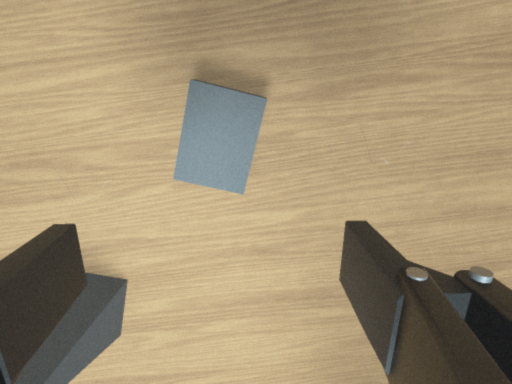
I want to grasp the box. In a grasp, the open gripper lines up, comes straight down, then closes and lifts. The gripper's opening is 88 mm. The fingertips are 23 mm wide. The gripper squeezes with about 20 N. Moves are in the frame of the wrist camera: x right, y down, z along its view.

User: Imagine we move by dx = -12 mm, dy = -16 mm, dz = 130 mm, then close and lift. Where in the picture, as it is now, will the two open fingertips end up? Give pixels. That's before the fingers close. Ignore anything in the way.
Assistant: [160, 198] and [279, 197]

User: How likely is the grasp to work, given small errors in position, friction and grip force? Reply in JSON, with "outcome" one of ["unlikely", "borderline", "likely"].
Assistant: {"outcome": "unlikely"}
